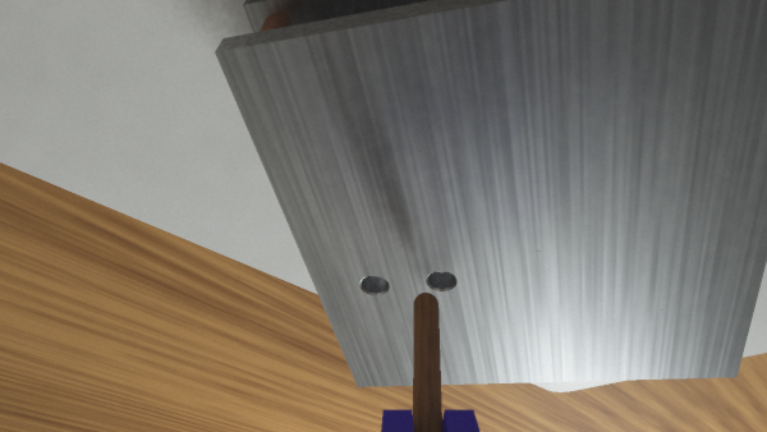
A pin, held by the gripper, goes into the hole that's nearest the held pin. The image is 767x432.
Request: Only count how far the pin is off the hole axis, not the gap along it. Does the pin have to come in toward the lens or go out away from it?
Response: in
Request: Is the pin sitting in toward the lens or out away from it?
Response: out
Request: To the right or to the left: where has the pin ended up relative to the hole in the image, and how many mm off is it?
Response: To the left, 4 mm
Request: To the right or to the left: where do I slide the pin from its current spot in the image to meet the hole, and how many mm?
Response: To the right, 4 mm
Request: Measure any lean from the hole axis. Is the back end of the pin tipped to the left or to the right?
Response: right
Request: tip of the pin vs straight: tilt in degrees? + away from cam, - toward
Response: -7°
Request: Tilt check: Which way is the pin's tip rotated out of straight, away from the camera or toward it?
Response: The tip is rotated 7° toward the camera.
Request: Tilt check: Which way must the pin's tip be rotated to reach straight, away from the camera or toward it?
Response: The tip must be rotated 7° away from the camera.
